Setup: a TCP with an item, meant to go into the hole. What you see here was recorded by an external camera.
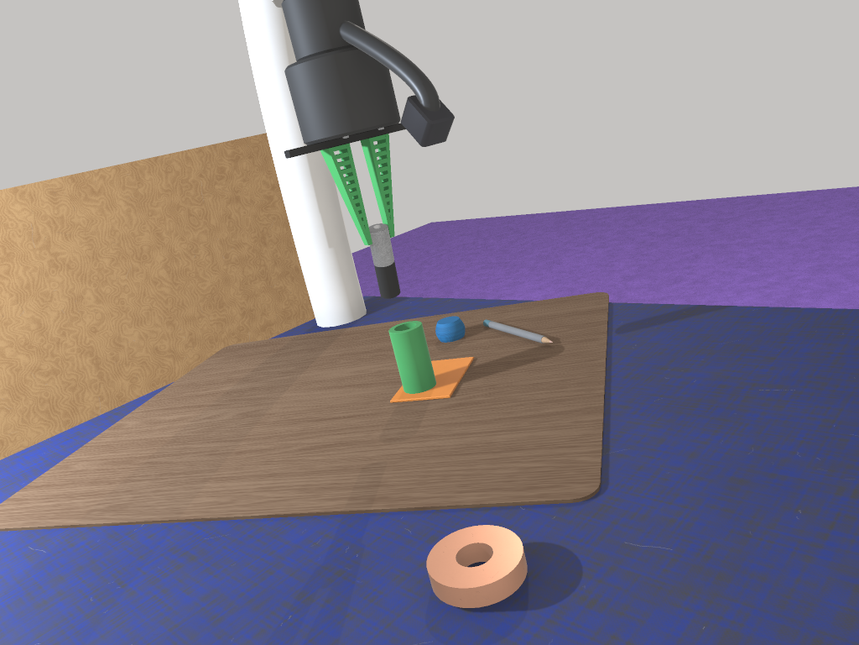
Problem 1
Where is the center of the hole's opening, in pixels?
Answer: [405, 326]

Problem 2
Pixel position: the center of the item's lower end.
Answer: [390, 293]

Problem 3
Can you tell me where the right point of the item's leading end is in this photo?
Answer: [400, 291]

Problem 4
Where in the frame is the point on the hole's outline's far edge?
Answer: [404, 323]

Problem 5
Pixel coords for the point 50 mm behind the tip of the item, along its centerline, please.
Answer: [380, 243]

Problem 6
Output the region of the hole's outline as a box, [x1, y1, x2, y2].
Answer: [394, 322, 416, 331]

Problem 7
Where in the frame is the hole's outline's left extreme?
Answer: [394, 329]

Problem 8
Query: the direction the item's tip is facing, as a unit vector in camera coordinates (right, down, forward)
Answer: [0.15, 0.84, 0.52]

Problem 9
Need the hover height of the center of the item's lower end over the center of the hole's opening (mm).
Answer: 32.7 mm

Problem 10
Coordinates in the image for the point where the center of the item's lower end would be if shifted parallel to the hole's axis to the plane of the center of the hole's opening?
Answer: [399, 327]

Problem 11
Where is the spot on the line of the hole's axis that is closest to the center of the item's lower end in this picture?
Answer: [396, 292]

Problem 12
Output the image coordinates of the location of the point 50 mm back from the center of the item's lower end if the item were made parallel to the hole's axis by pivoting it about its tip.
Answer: [377, 239]

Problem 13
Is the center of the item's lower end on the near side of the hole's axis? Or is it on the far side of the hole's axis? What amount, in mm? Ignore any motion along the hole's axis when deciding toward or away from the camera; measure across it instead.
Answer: Hard to tell from this view: probably between 6.0 mm to the near side and 8.0 mm to the far side. I'd look again from closer, or from another side.

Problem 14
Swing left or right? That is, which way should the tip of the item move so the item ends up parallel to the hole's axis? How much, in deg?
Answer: right, 2 degrees

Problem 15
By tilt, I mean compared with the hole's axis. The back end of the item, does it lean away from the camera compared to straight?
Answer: No

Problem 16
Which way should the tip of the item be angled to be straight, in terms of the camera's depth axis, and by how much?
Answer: Toward the camera, 16°
